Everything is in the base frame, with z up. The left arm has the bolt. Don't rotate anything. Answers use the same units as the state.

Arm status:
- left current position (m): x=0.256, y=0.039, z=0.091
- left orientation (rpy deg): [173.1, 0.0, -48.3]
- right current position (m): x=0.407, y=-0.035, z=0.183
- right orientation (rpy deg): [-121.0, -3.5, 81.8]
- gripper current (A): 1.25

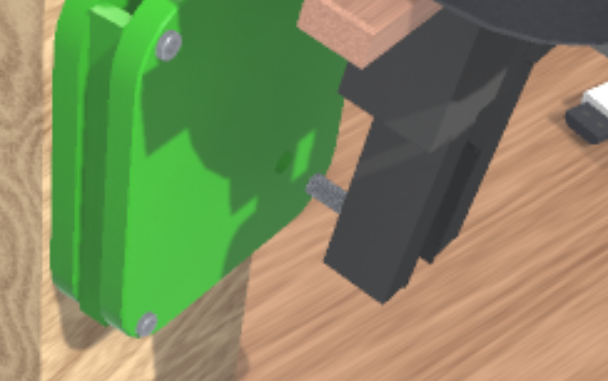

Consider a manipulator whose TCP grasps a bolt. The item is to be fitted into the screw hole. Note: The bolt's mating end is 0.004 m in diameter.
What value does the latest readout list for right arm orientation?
[-121.0, -3.5, 81.8]
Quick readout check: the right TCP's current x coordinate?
0.407 m
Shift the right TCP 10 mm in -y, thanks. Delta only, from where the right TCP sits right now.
x=0.000, y=-0.010, z=0.000
